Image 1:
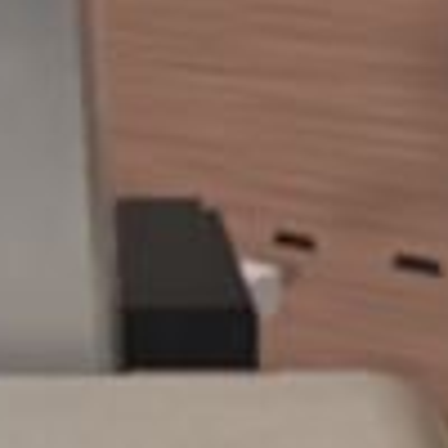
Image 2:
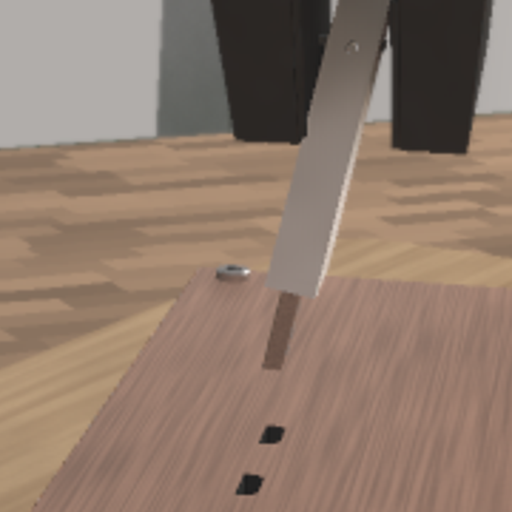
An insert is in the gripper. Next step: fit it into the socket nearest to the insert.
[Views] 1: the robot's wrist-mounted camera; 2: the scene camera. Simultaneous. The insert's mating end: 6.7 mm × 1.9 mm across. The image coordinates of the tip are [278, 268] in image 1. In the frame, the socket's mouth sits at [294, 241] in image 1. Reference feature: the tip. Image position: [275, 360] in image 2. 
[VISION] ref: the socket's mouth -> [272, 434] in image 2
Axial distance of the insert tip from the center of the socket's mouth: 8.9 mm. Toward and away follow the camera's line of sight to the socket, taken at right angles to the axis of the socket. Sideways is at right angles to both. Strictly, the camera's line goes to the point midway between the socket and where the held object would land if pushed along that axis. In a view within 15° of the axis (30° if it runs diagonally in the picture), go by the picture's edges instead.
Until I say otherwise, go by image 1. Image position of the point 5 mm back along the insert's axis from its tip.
[258, 276]
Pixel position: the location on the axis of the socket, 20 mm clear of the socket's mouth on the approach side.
[204, 297]
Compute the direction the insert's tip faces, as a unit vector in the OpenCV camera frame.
[0.51, -0.21, 0.84]
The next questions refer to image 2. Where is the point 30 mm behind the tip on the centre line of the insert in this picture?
[347, 77]
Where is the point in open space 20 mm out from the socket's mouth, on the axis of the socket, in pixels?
[285, 248]
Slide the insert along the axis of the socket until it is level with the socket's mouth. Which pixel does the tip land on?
[269, 443]
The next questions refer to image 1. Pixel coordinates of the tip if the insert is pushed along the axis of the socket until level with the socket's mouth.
[315, 244]
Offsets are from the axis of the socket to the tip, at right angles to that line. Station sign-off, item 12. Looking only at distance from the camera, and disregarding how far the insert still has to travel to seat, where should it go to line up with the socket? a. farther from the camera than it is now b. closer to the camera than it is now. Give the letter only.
a
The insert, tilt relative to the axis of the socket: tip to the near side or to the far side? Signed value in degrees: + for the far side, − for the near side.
9
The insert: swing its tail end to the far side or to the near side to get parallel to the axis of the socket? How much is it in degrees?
Far side, 9°
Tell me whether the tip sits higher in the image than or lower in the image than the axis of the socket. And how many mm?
Lower, 2 mm
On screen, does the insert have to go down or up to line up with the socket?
Up
